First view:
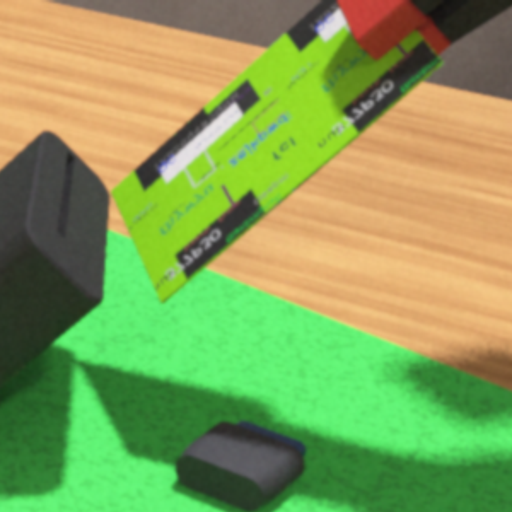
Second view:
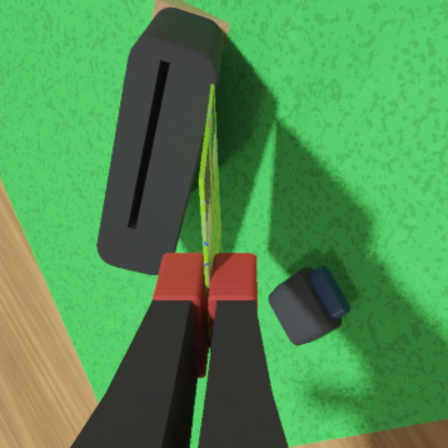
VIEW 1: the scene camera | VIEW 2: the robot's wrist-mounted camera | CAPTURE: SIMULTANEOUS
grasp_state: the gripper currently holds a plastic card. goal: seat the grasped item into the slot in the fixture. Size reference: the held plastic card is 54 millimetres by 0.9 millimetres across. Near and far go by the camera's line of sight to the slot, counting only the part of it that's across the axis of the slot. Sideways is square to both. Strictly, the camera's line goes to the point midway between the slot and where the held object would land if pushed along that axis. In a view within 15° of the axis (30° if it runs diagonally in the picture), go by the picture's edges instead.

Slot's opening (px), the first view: [66, 192]
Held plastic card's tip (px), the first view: [134, 245]
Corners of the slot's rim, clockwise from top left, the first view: [67, 151], [75, 158], [65, 239], [57, 231]
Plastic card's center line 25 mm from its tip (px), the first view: [208, 180]
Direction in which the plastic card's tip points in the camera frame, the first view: [-0.71, 0.62, 0.34]
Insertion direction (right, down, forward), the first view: [-0.70, 0.59, 0.40]
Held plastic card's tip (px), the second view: [216, 173]
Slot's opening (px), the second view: [147, 151]
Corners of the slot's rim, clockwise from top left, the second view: [160, 59], [170, 62], [135, 229], [127, 227]
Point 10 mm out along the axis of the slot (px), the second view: [142, 163]
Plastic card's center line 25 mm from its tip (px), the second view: [215, 201]
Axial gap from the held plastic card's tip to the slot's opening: 2.9 mm
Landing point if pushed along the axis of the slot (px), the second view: [217, 170]
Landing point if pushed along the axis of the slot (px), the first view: [126, 252]
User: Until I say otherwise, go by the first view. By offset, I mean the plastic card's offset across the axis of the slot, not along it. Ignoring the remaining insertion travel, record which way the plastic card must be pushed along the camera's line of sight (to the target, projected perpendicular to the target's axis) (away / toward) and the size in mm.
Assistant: Toward, 6.3 mm
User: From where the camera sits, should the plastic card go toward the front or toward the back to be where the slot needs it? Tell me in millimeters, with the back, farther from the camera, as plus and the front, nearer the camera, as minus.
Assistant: -6.3 mm
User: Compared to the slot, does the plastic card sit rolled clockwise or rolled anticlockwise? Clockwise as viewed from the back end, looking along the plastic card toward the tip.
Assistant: Anticlockwise
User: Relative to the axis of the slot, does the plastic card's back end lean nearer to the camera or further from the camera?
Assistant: Further
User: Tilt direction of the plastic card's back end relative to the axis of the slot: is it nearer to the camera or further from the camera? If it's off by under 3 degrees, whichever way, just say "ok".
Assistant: Further
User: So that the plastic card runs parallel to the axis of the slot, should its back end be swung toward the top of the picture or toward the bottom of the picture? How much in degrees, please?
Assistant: 1 degree down
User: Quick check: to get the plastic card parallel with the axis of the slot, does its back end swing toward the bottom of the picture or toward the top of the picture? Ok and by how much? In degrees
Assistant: 1 degree down
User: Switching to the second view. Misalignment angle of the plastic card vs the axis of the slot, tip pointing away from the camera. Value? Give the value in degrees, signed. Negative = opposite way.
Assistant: 4
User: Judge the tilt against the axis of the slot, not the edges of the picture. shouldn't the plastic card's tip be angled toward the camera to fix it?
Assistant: yes
